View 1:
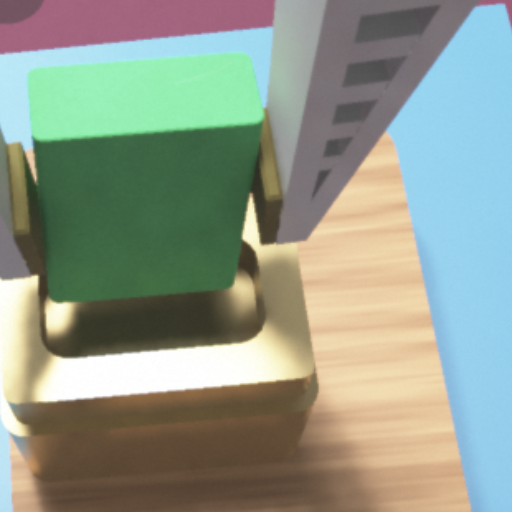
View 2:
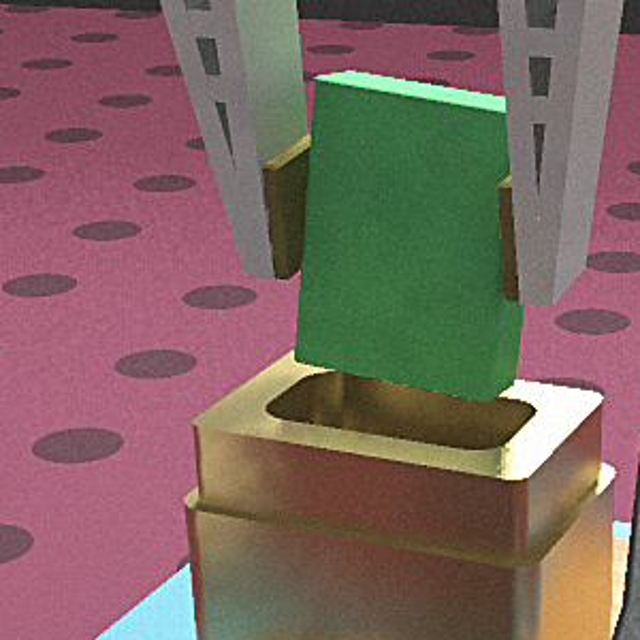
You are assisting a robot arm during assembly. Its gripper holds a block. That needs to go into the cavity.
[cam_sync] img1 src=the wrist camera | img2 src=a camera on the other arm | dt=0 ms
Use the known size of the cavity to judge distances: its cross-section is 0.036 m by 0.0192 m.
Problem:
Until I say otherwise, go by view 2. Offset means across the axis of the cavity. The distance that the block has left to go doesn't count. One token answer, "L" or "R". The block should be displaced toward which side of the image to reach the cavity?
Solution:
L
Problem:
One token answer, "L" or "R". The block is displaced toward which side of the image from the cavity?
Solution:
R
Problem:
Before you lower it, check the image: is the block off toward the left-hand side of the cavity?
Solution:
No
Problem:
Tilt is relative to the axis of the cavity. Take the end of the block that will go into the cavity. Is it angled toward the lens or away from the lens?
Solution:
Toward the lens
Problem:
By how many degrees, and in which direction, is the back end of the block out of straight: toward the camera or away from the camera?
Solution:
6°, away from the camera
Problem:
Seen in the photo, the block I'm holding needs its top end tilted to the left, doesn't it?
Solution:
Yes
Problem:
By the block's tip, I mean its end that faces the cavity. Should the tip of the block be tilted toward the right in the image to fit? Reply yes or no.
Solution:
yes
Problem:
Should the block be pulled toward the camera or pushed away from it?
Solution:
pulled
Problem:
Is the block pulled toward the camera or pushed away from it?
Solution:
pushed
